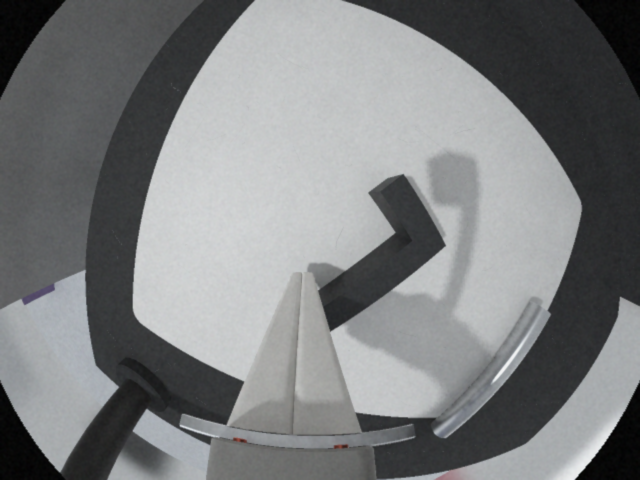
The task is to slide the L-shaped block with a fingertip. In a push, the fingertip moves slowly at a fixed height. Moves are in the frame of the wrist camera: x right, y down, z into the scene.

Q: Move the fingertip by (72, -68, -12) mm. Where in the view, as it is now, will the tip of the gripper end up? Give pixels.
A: (414, 170)

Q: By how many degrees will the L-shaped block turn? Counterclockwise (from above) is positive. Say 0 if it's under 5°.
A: -21
